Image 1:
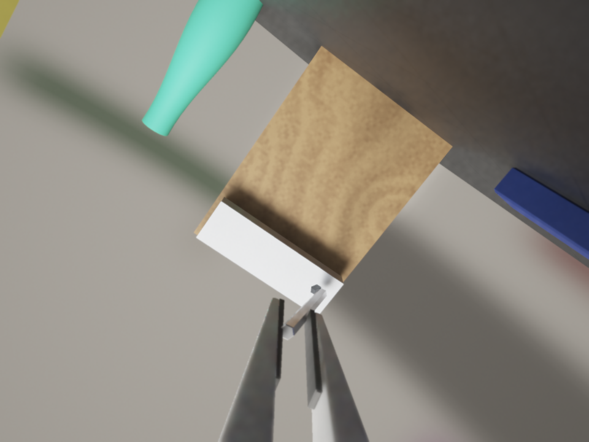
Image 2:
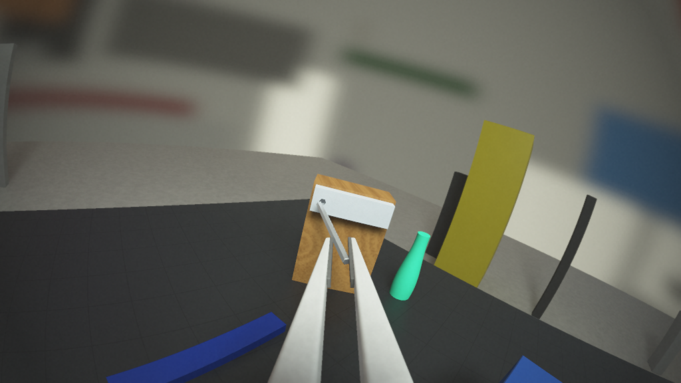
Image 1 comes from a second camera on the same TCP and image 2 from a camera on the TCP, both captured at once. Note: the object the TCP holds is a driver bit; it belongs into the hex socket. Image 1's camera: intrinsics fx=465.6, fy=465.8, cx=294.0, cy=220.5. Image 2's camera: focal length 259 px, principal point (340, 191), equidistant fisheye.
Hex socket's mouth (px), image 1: (316, 289)
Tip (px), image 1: (322, 293)
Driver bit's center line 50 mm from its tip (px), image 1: (299, 318)
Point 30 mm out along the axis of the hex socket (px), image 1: (319, 323)
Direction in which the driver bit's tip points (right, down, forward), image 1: [0.20, -0.01, 0.98]
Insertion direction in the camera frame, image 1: [0.01, -0.28, 0.96]
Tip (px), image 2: (319, 203)
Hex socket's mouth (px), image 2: (322, 201)
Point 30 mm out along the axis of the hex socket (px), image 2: (319, 215)
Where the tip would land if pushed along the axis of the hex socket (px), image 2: (319, 202)
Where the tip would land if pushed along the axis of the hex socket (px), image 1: (321, 290)
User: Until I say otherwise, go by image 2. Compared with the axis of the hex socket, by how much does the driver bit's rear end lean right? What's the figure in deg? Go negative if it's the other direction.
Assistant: +18
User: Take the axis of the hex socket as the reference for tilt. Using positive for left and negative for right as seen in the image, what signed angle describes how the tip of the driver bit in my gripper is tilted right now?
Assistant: 18°
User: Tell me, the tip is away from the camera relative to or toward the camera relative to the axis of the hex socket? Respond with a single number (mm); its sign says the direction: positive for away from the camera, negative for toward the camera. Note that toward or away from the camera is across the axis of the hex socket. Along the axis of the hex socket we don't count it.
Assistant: +1
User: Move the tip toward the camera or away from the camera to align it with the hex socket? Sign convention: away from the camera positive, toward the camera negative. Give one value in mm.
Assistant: -1
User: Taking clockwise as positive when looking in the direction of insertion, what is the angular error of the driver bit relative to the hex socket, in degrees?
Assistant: -15°
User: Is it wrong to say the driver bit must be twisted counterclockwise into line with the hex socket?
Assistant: Yes
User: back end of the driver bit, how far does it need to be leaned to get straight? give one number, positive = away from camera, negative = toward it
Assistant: -6°
